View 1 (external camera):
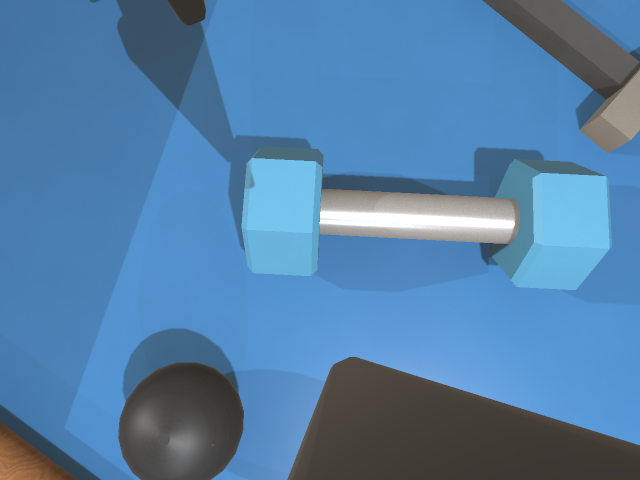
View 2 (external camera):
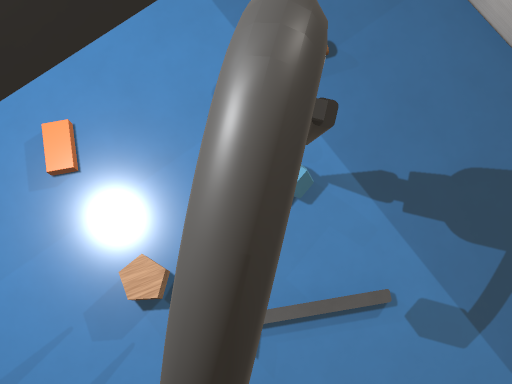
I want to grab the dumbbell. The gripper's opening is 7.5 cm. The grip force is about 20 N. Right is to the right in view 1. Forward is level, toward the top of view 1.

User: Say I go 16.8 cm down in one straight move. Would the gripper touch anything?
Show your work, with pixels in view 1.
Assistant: Path of the gripper's tip: [264, 181] to [299, 268]
Height above the table: 18.2 cm to 1.4 cm
After 12.3 cm, a finger hits the dumbbell at [268, 181].
Answer: Yes.
